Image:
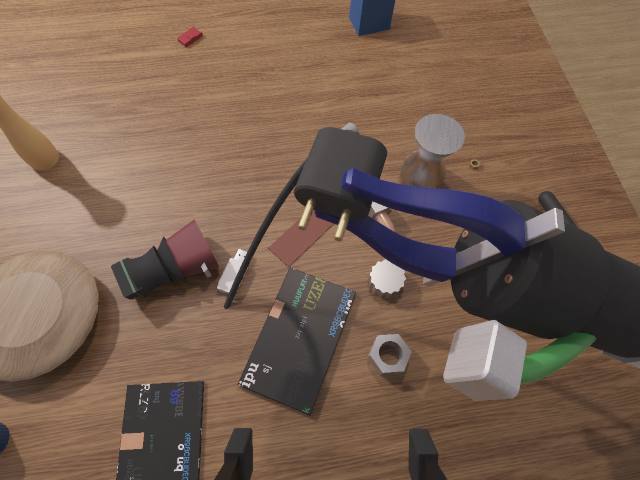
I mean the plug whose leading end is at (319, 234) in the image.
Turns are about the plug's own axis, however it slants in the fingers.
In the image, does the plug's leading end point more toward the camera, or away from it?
Toward

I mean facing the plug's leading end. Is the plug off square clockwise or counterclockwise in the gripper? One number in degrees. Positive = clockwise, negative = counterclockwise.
-23
